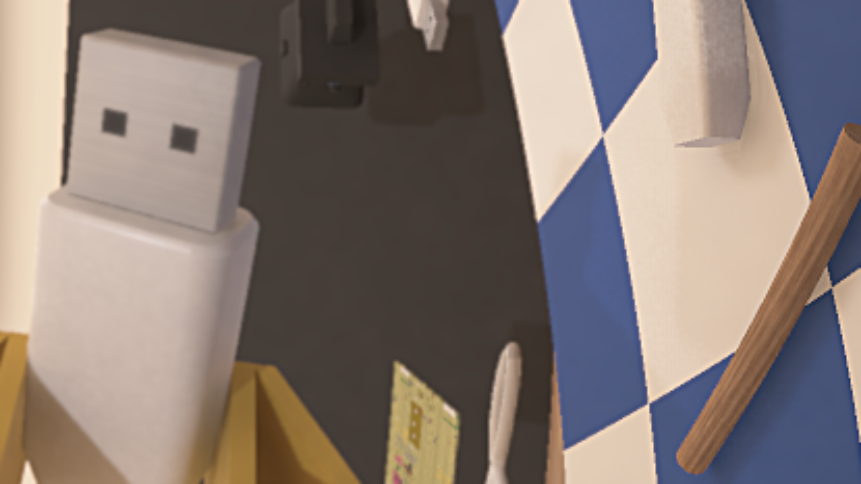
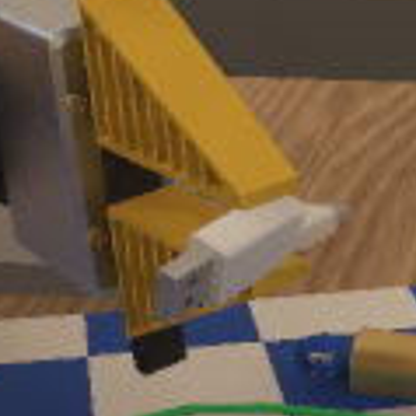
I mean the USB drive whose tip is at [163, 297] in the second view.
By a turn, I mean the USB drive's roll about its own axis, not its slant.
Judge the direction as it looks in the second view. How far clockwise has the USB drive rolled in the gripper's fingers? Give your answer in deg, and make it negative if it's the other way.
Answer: +21.2

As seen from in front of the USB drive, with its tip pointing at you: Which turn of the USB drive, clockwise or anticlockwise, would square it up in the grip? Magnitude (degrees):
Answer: 21.2° anticlockwise

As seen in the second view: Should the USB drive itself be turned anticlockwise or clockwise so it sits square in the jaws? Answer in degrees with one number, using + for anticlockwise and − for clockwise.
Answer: +21.2

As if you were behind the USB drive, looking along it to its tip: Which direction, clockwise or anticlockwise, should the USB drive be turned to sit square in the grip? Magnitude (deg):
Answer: 21.2° clockwise
